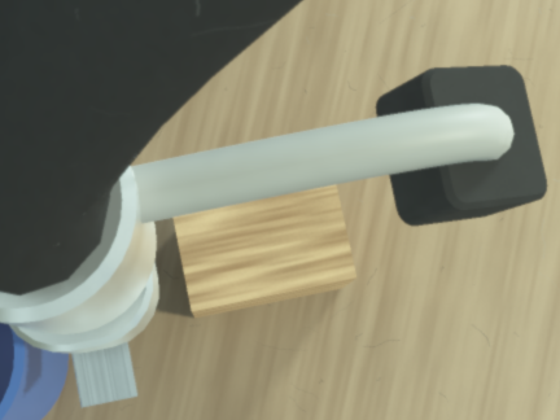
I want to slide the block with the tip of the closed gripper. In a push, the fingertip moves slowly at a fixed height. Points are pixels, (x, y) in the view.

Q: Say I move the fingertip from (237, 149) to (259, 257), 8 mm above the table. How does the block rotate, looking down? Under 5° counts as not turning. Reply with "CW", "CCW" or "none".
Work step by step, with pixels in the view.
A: In the view, it goes mostly down.
The center of mass is at (261, 252). Projected to the push's height, it's at (260, 256).
The push's line passes through the center of mass.
Pushing down, through the center of mass, slides it with almost no turn.
Answer: none
